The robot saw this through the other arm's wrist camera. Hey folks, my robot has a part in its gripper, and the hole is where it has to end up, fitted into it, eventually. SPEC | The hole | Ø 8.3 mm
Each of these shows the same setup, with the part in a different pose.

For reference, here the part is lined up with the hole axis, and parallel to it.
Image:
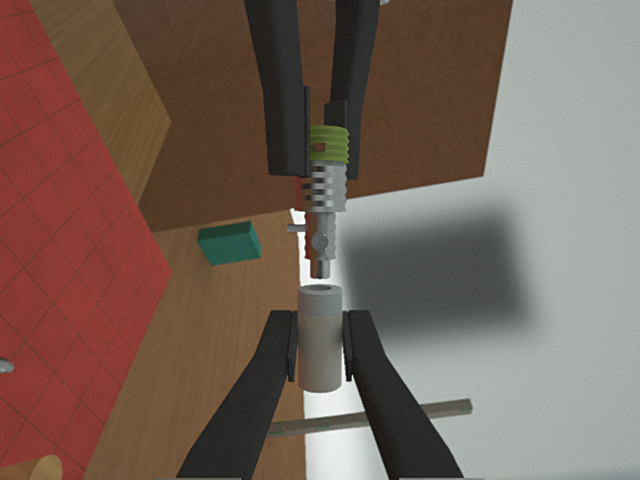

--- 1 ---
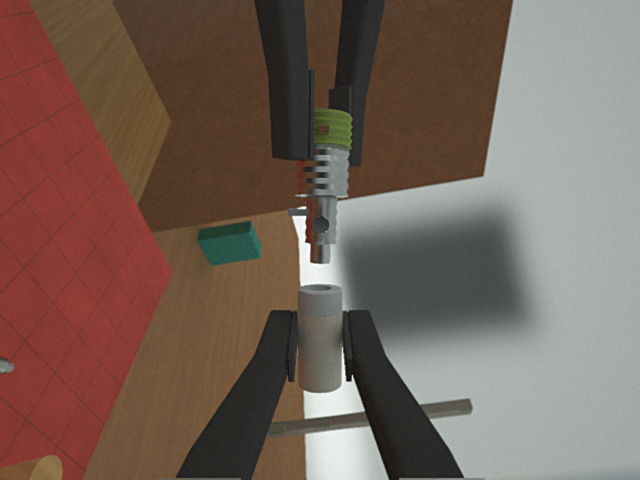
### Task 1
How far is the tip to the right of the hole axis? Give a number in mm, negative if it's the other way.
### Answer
-0.1
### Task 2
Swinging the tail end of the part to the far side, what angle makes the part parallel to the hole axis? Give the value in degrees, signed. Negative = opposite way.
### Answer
-2
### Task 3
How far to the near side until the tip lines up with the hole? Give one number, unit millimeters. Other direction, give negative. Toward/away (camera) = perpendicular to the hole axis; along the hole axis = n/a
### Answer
0.0
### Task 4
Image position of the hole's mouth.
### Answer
(319, 288)

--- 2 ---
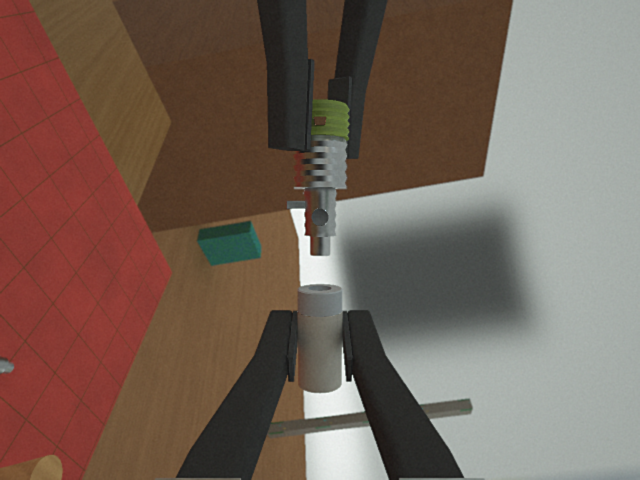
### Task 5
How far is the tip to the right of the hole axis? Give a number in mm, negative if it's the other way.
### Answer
0.0
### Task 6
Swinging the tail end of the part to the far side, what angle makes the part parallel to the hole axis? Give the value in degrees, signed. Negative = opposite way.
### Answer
0
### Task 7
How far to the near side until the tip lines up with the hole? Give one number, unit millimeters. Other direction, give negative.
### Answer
0.0
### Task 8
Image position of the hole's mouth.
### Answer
(319, 288)
